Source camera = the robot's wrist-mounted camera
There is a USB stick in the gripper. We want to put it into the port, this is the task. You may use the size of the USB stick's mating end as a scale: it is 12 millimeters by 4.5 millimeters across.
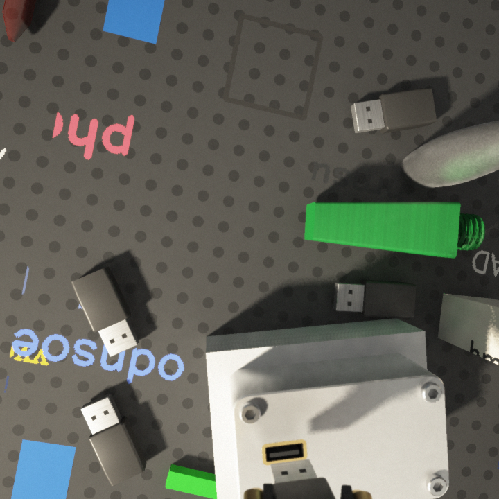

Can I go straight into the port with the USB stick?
Yes. It's lined up and straight, so slide it straight in.
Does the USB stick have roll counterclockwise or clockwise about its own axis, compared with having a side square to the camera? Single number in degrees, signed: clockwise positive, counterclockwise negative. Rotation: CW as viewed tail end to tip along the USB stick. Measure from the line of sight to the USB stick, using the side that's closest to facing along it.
+15
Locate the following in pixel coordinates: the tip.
[290, 468]
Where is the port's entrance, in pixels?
[284, 452]
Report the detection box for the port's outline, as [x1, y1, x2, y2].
[265, 442, 303, 462]
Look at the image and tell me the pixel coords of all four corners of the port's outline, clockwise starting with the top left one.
[265, 447], [302, 442], [303, 457], [266, 462]
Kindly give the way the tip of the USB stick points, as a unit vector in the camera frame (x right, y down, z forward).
[-0.10, -0.04, 0.99]
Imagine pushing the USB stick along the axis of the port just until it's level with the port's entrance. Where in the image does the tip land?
[284, 452]
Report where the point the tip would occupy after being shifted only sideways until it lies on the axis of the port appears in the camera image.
[290, 468]
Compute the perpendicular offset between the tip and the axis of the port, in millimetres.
0.0 mm
